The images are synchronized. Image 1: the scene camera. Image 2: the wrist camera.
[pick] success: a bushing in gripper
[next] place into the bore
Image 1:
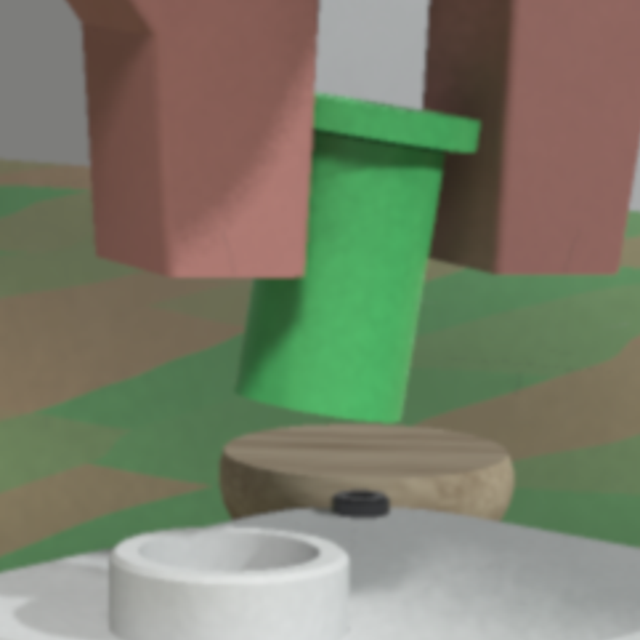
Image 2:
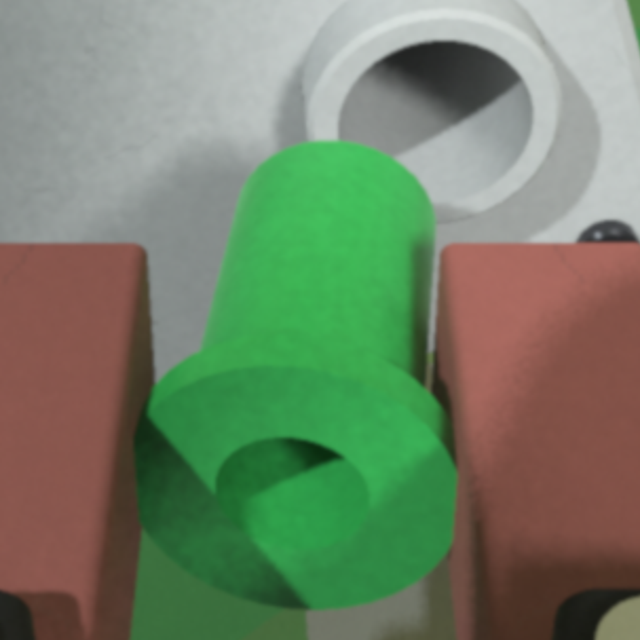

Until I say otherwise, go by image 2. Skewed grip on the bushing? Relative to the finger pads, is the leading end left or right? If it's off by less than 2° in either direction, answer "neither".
Right
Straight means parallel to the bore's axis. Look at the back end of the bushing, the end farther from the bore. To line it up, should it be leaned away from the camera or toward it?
Away
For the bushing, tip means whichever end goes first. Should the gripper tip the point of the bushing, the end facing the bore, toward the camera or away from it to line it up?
Toward the camera
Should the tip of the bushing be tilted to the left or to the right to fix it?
The tip should be tilted to the left.
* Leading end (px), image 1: [317, 405]
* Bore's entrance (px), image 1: [229, 551]
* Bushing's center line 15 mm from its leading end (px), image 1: [355, 176]
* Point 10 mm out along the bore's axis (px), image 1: [230, 396]
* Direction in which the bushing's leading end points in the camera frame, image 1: [-0.16, 0.99, 0.00]
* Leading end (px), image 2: [335, 224]
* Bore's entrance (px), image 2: [435, 124]
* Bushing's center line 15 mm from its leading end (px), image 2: [304, 416]
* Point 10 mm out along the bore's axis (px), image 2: [460, 226]
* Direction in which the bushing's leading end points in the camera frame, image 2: [0.12, -0.51, 0.85]
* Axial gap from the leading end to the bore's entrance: 8.8 mm
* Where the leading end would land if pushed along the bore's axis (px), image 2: [323, 134]
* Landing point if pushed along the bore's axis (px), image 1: [315, 540]
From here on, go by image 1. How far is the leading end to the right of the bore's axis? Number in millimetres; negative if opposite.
5.6
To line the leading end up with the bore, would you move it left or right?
Left
